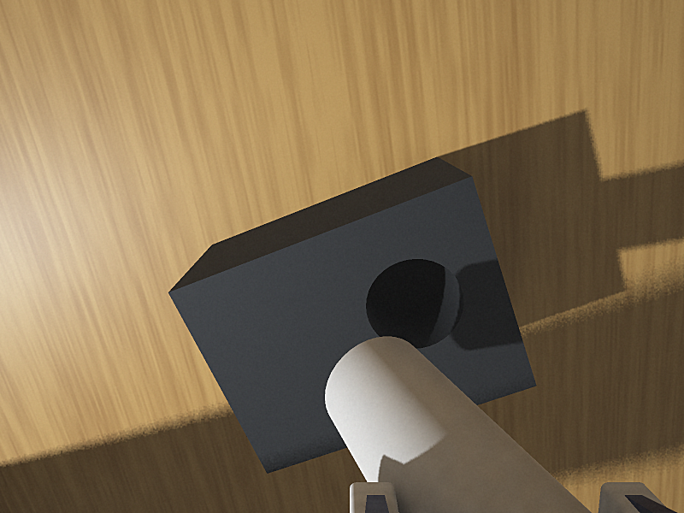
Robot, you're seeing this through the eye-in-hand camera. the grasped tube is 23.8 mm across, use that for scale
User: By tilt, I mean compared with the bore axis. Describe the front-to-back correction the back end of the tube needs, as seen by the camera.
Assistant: Leaning toward the camera
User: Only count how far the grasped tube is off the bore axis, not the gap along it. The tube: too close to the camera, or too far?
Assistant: Too far
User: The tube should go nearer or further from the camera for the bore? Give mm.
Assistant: Nearer, 5.1 mm.
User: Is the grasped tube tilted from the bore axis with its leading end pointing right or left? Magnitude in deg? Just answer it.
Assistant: 20° left
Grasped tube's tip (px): [376, 385]
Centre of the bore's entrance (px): [414, 305]
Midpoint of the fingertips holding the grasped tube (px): [495, 502]
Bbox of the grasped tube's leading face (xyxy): [324, 336, 423, 432]
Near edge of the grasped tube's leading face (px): [366, 340]
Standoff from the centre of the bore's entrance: 24.8 mm
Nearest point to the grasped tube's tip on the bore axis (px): [432, 352]
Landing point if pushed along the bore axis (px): [369, 333]
